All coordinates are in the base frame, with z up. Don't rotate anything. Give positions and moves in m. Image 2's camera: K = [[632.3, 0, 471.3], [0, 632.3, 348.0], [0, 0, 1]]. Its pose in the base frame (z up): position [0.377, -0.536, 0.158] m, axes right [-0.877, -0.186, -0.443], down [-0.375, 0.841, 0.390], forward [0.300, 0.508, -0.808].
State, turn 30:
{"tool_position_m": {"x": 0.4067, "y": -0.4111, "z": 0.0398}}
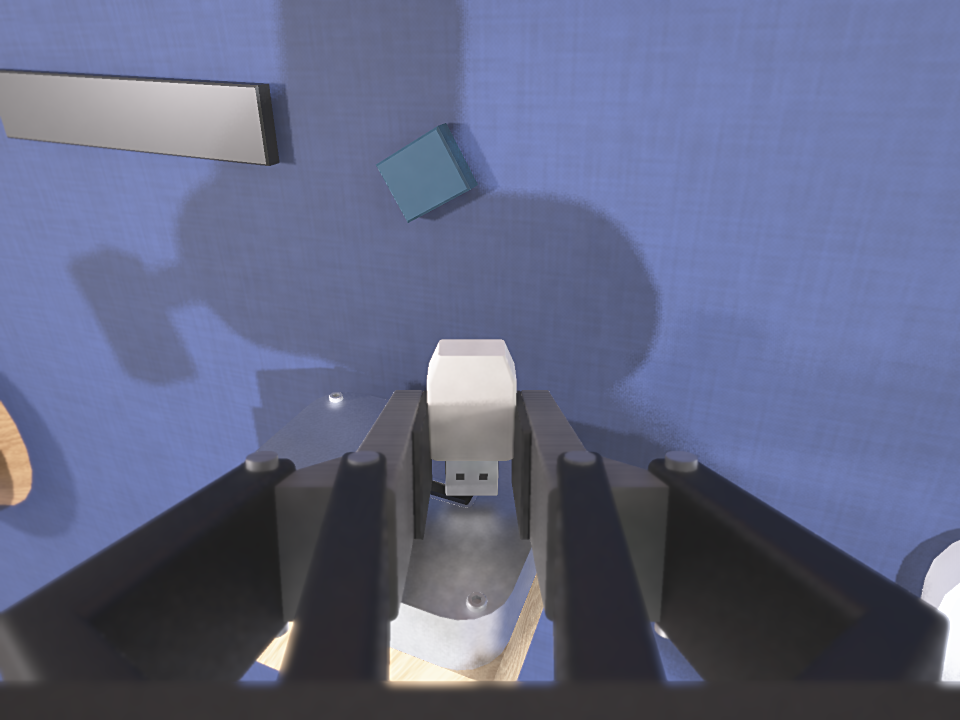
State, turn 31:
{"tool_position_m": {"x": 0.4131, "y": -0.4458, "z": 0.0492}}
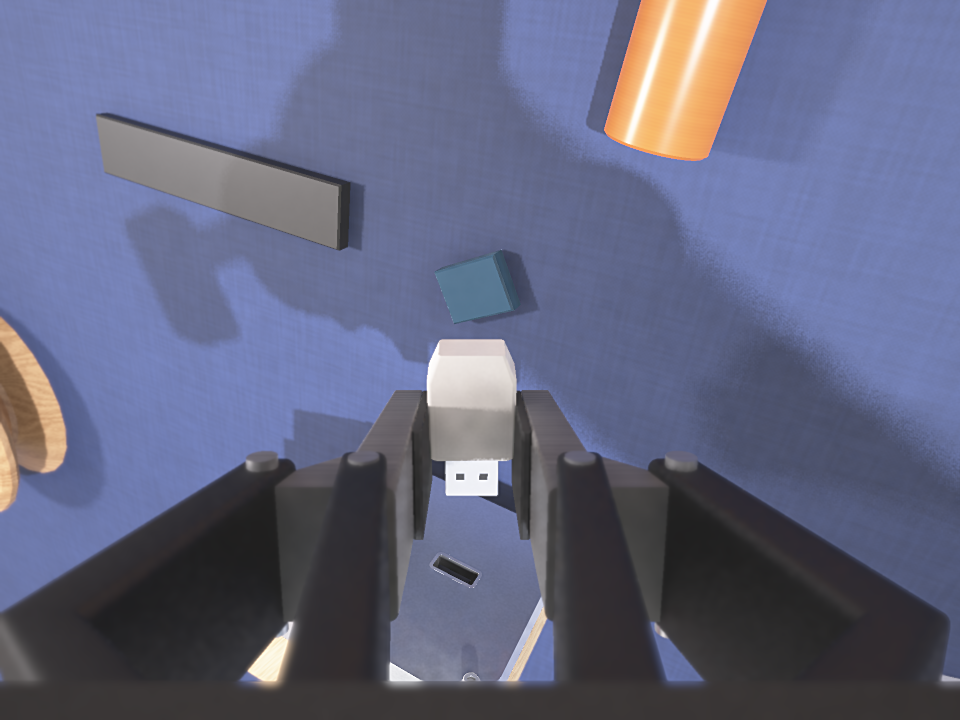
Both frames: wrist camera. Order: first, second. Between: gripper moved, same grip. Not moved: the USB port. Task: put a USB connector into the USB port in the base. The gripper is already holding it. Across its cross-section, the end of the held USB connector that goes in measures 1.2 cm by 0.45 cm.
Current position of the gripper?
{"x": 0.4131, "y": -0.4458, "z": 0.0492}
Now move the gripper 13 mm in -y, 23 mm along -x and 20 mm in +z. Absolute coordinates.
{"x": 0.3901, "y": -0.4588, "z": 0.0692}
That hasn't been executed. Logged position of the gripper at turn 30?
{"x": 0.4067, "y": -0.4111, "z": 0.0398}
